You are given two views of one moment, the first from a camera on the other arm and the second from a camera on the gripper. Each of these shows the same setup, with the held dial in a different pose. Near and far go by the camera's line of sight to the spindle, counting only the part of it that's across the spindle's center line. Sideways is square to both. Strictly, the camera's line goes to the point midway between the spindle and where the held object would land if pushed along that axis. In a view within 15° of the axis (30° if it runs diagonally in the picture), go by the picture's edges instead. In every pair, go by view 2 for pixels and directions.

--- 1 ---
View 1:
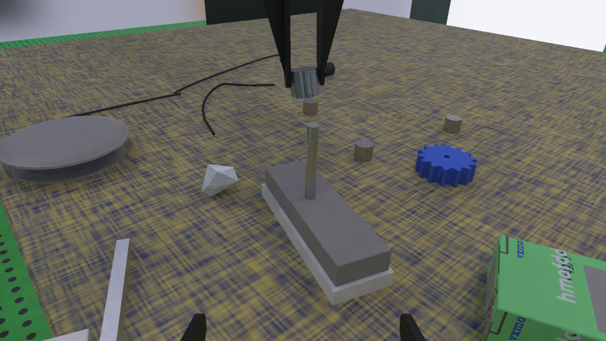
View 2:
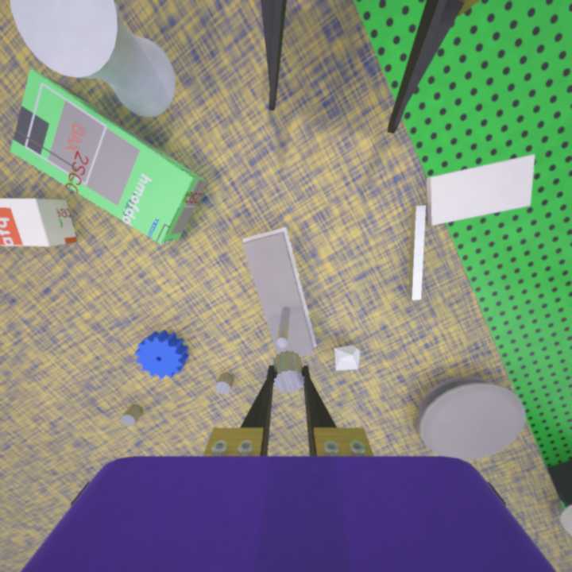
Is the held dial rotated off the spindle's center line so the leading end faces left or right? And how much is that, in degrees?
8° left
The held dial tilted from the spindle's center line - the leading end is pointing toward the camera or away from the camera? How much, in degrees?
7° toward
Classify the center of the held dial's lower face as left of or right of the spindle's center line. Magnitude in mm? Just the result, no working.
4.3 mm right
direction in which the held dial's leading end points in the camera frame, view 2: [-0.08, -0.42, 0.90]

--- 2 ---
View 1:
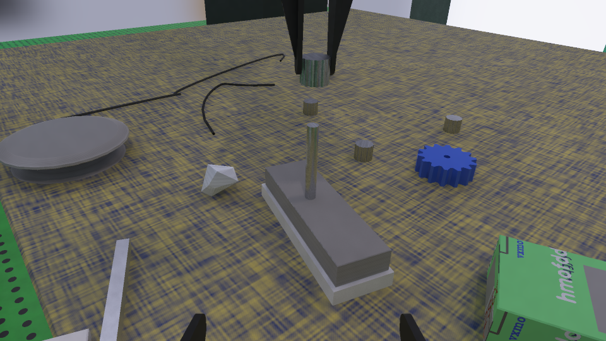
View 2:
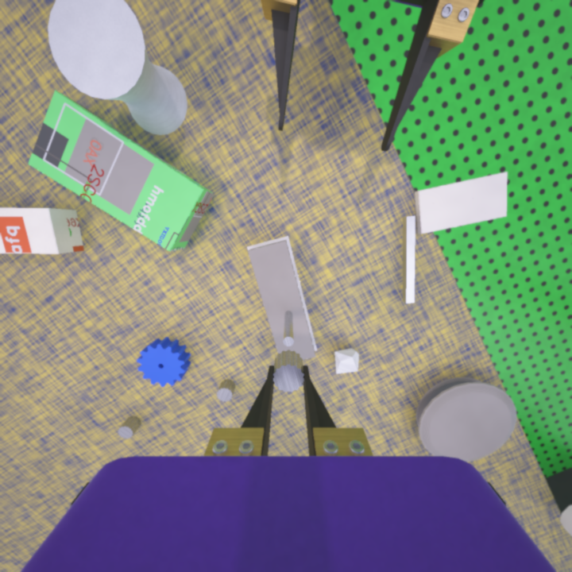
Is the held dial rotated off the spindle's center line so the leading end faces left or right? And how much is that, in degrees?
0°
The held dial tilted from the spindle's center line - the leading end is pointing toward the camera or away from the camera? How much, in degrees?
0°
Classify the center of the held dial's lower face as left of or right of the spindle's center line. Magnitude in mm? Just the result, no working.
0.0 mm
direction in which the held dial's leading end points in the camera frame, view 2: [0.00, -0.24, 0.97]

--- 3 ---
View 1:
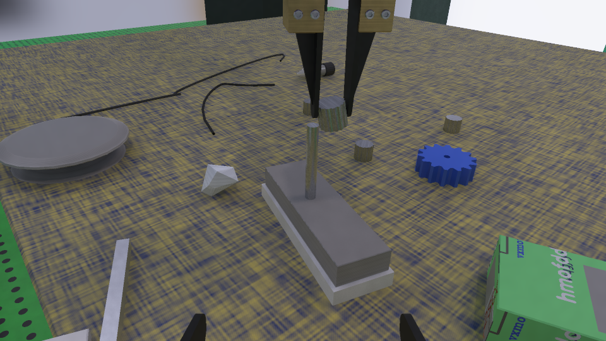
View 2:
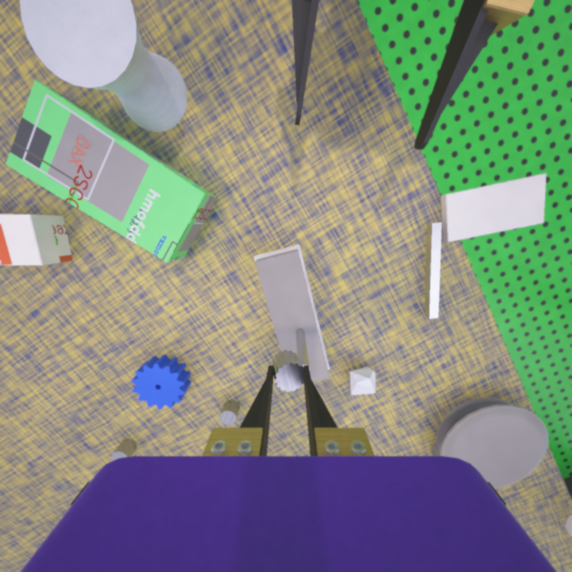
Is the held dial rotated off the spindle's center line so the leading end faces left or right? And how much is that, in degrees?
12° left
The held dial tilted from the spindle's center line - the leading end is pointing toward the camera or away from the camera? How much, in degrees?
2° away
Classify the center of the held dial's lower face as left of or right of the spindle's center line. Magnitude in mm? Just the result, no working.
10.6 mm left
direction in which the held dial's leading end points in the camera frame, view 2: [-0.20, -0.19, 0.96]

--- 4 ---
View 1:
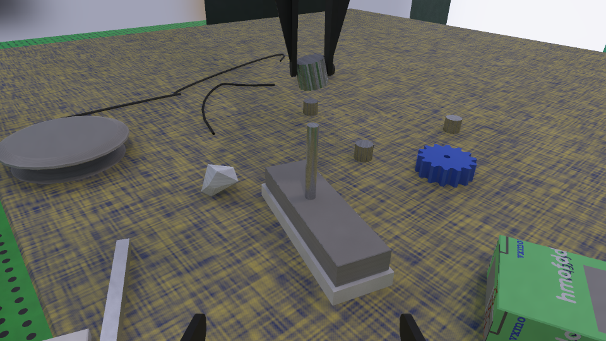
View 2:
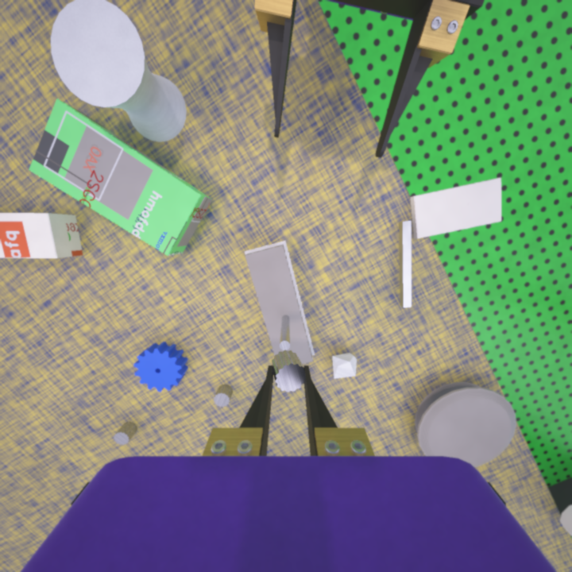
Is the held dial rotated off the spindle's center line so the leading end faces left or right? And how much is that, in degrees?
13° left
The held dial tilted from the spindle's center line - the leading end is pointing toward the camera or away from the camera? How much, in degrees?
1° away
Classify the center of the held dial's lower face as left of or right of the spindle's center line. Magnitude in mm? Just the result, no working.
0.6 mm right
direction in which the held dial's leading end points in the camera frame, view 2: [-0.22, -0.21, 0.95]

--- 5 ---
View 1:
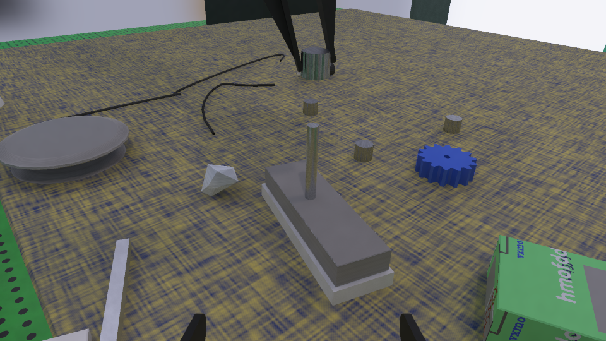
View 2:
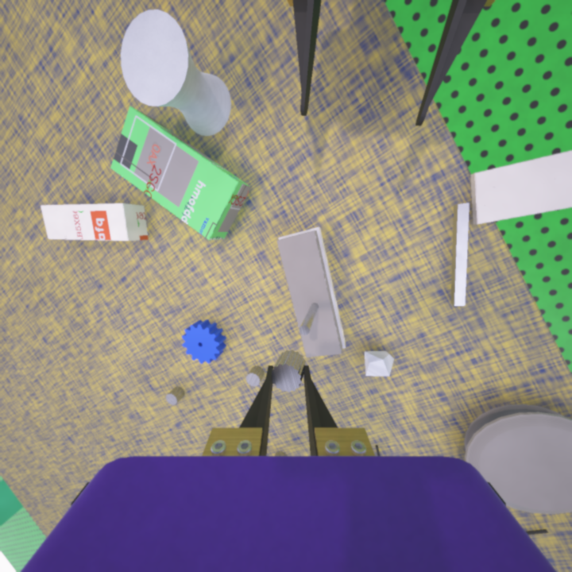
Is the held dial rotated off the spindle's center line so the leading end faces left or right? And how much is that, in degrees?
0°
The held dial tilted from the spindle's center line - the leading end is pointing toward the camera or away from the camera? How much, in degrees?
0°
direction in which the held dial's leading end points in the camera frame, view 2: [0.24, -0.22, 0.94]
